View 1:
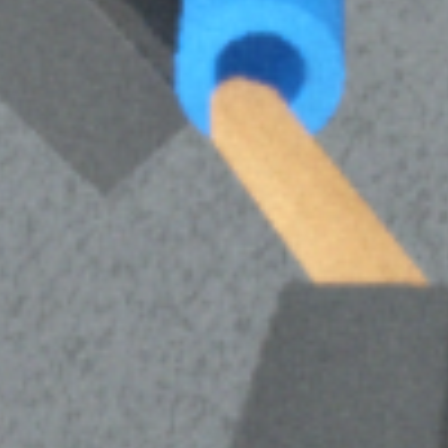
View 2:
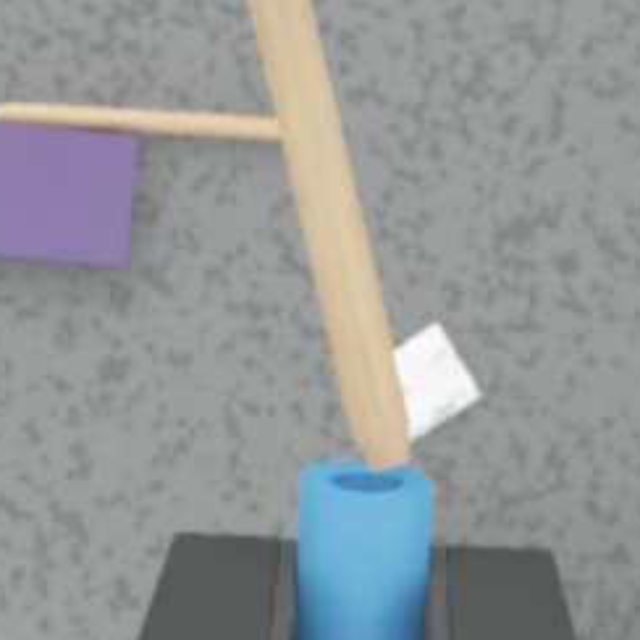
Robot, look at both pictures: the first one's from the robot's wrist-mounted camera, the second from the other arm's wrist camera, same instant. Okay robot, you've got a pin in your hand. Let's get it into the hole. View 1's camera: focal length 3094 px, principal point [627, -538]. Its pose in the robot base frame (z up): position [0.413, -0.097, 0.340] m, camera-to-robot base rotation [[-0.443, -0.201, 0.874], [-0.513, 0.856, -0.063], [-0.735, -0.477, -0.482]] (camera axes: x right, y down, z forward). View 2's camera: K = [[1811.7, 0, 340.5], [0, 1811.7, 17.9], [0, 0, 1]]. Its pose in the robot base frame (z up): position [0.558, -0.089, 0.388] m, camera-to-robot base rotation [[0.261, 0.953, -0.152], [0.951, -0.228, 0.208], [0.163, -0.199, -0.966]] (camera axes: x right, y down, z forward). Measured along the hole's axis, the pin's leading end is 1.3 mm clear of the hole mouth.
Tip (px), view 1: [233, 102]
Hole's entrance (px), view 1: [260, 76]
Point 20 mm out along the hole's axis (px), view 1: [249, 259]
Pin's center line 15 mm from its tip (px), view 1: [319, 214]
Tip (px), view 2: [390, 464]
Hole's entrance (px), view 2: [366, 479]
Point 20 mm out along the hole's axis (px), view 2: [377, 208]
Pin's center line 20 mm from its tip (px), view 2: [326, 196]
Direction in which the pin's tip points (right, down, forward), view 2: [0.23, 0.96, -0.13]
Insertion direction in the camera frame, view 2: [-0.04, 1.00, 0.06]
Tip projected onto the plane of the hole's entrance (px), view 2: [389, 482]
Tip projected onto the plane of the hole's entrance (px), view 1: [234, 91]
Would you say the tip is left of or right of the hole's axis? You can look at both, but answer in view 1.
Left
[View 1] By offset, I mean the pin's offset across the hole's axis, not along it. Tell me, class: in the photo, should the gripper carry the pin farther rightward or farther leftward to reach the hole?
It should carry it farther rightward.
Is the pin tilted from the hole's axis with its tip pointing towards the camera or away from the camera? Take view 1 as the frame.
Away
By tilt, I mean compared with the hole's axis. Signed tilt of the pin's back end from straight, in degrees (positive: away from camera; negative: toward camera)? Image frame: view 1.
-5°
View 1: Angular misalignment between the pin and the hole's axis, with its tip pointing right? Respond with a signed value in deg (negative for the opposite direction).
-19
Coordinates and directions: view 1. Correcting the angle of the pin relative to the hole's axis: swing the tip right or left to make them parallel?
Right
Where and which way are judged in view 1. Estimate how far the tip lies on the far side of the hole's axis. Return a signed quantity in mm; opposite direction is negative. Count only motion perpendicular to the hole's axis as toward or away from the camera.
1.0
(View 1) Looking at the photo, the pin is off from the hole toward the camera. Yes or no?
No
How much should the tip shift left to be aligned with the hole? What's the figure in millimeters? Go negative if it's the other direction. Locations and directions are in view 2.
1.7
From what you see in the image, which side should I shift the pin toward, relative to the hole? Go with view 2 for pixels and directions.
The left
